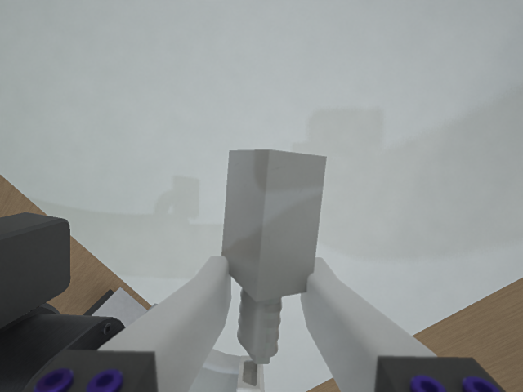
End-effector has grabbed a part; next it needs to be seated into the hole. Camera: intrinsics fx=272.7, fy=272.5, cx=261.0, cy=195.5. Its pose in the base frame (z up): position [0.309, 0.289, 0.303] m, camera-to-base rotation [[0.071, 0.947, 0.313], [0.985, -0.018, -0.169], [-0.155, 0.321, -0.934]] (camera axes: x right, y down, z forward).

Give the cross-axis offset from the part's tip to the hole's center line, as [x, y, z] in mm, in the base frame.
[-0.3, -1.7, 0.7]
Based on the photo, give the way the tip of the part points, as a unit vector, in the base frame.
[0.97, -0.12, 0.23]
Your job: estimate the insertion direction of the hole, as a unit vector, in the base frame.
[0.98, -0.08, 0.18]
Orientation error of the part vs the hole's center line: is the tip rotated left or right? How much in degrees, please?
Left, 3°
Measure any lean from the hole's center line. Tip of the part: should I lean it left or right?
Right.
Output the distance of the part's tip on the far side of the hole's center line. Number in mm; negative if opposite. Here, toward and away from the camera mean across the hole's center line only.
0
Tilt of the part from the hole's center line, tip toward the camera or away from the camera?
Toward
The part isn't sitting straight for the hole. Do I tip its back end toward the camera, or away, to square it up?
Toward
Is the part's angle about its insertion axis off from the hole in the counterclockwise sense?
Yes.
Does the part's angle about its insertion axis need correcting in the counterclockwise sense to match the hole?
No.
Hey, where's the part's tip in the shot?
(255, 354)
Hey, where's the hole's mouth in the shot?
(250, 370)
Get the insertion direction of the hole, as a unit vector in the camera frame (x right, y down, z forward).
[-0.03, 0.99, 0.15]
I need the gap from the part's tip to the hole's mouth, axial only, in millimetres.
7 mm
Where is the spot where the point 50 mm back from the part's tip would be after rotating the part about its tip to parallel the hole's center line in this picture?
(259, 223)
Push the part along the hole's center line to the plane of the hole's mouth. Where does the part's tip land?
(255, 370)
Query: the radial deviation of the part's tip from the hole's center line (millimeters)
2 mm
